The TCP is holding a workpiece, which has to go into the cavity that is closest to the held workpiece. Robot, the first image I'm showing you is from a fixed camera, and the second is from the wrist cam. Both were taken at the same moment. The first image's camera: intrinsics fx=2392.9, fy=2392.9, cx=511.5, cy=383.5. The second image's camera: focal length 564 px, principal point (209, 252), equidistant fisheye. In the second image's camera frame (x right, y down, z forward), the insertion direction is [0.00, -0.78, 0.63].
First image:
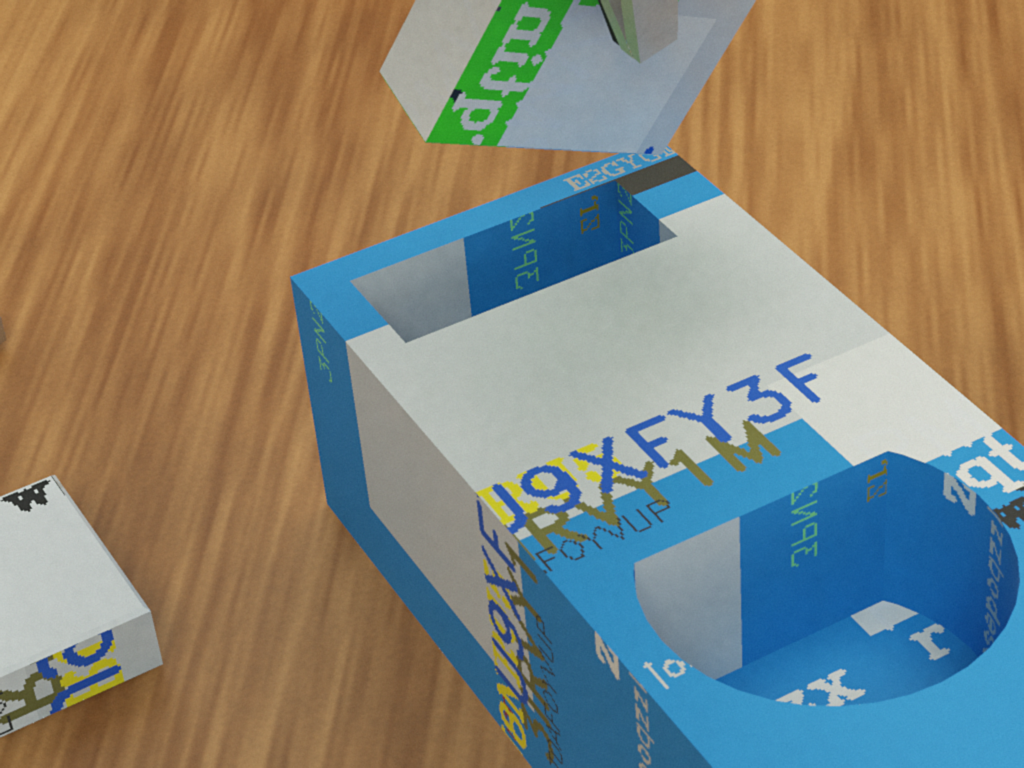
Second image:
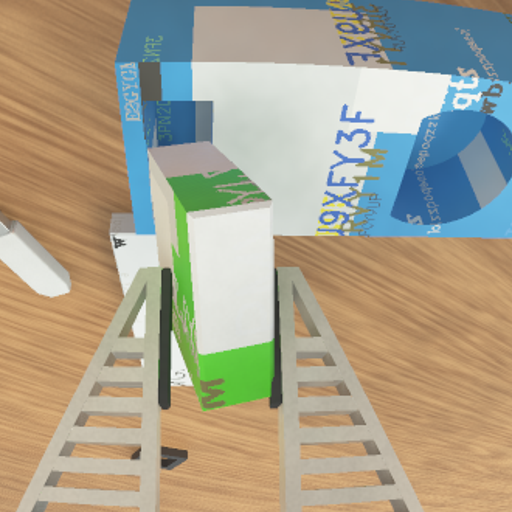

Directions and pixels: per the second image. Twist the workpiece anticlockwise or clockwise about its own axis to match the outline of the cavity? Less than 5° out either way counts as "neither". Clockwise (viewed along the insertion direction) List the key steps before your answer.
Across its leading end, its midline runs from (158, 229) to (209, 221)
Matched to the cavity, that would run from (158, 229) to (209, 222)
So it's rolled about 0°
Answer: neither
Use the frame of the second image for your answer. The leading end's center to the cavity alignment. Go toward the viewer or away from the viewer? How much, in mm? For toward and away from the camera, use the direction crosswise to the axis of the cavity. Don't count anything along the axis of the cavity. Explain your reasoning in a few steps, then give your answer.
The second image: leading end at (184, 225), cavity at (180, 166)
The first image: leading end at (521, 118), cavity at (514, 258)
Let g be the gap along the axis, d the offset away from the second image's camera, and s the offset to the right in the second image
s ≈ 1.5 mm
In the second image it looks 12.6 mm out along the axis: 0.67 g + 0.74 d - 0.01 s = 12.6
In the first image it looks 16.6 mm out along the axis: 0.81 g - 0.22 d - 0.54 s = 16.6
Solving: g = 21.0 mm, d = -1.9 mm
Answer: Away, 1.9 mm
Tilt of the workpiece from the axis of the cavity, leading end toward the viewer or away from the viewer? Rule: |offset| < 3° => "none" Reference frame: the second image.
Away
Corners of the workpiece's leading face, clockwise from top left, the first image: (384, 80), (609, 96), (651, 154), (425, 142)
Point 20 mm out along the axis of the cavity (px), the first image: (502, 123)
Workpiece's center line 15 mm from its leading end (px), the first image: (577, 20)
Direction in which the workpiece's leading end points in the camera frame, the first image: [-0.43, 0.70, 0.57]
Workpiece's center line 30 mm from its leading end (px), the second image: (221, 291)
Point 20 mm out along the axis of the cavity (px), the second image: (176, 228)
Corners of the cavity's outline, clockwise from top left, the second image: (142, 100), (213, 100), (211, 220), (153, 220)
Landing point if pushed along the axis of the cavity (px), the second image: (186, 160)
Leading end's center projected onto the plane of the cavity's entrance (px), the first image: (533, 259)
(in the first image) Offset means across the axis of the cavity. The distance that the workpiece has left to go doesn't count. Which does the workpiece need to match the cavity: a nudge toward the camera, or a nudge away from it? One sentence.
It needs a nudge away from the camera.
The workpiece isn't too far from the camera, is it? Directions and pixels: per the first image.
No, it isn't.
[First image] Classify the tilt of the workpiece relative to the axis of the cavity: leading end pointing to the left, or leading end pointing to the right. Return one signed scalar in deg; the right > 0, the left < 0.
-30
